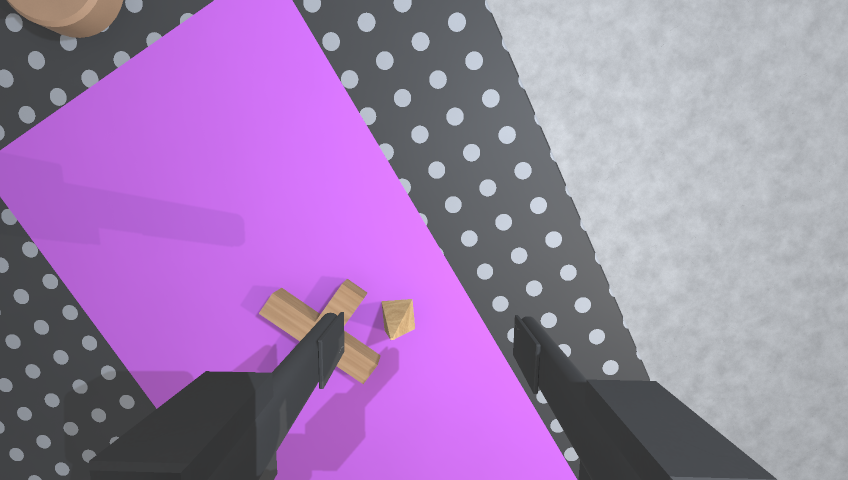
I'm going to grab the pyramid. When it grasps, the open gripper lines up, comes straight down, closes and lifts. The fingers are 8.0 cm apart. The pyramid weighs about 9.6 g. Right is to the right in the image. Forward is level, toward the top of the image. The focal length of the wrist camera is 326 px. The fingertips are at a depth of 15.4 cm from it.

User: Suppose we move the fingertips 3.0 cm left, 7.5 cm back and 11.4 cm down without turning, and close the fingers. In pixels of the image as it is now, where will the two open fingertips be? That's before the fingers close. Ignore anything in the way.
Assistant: (347, 361) and (441, 363)

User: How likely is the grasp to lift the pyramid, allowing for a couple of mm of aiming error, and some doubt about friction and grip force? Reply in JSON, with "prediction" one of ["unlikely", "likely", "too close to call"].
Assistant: {"prediction": "unlikely"}
